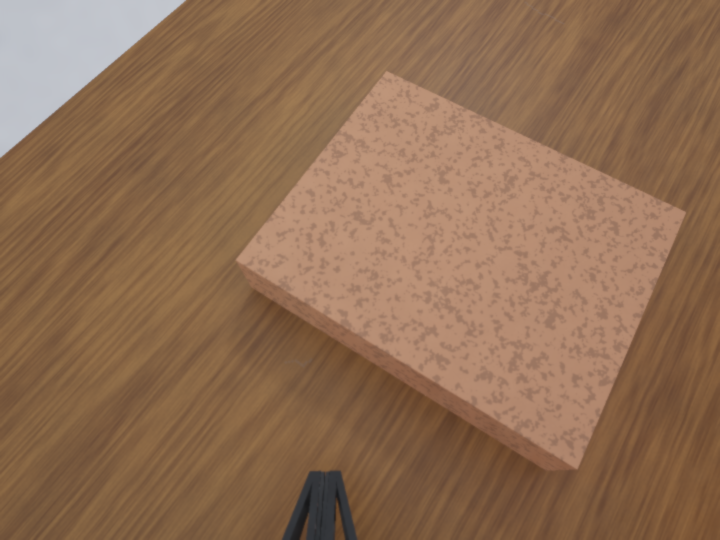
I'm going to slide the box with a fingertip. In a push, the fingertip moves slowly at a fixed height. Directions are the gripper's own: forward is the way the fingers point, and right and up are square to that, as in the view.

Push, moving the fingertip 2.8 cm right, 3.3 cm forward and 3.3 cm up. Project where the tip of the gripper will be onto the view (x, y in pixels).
(418, 316)

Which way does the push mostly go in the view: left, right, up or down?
up

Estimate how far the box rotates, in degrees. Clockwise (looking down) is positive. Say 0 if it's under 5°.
0
